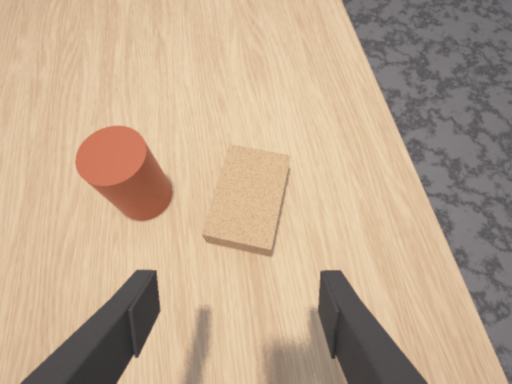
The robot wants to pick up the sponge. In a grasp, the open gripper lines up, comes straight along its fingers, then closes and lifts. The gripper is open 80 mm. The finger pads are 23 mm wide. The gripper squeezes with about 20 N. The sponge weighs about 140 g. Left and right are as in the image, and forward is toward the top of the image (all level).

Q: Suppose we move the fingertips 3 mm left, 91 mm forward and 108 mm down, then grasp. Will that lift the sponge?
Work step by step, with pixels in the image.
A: Open fingertips: (202, 204) and (287, 204)
Their height above the table: 27 mm
Way in: clear.
The fingers overlap it by 10 mm from their tips.
Width at the pads: 68 mm
Once gripped, the pads press on it about 15° from head-on.
Weight: about 140 g
Center of mass: (249, 198)
The pads can hold that.
Answer: Yes.
